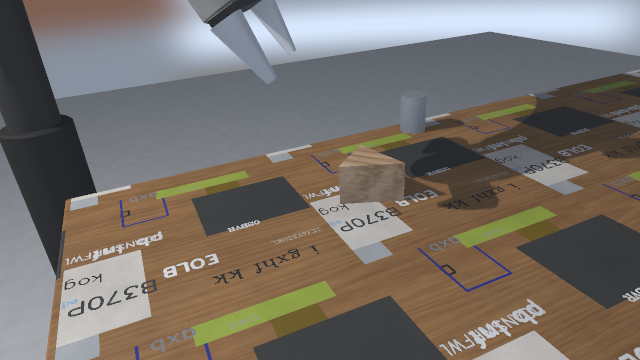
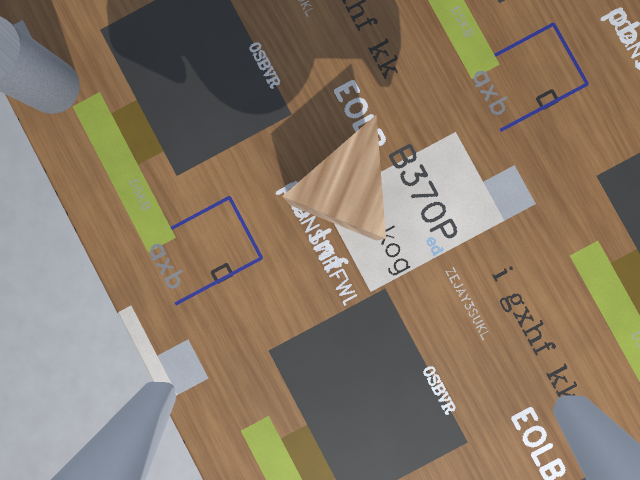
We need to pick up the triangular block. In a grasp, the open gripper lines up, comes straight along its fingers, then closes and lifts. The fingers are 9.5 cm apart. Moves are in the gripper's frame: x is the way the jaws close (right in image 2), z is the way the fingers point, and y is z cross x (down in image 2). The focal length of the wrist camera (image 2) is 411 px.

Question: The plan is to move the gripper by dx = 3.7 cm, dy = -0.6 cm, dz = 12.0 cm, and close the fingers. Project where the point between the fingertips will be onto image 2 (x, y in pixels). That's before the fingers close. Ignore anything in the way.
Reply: (423, 195)

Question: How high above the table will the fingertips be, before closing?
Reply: 2.2 cm

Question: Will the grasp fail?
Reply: Yes.
